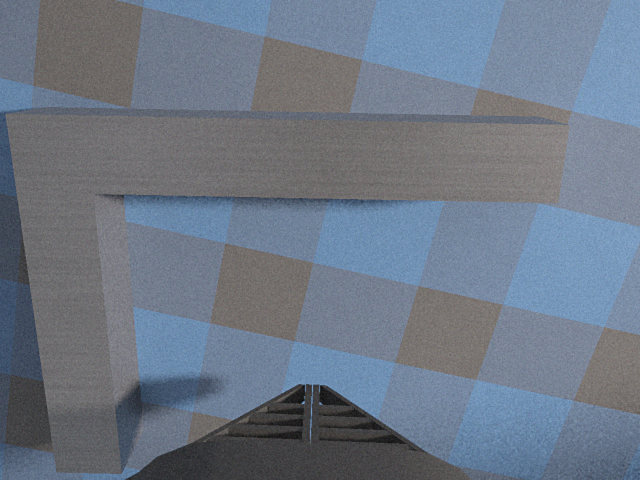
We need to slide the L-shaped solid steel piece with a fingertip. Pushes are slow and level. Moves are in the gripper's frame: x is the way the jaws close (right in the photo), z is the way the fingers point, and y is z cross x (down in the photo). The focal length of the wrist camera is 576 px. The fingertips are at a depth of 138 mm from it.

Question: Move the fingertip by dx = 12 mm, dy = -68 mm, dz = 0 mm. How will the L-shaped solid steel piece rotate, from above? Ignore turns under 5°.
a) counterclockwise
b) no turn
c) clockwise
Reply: a

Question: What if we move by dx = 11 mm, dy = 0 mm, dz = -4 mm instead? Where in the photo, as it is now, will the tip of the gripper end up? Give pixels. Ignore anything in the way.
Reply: (359, 403)
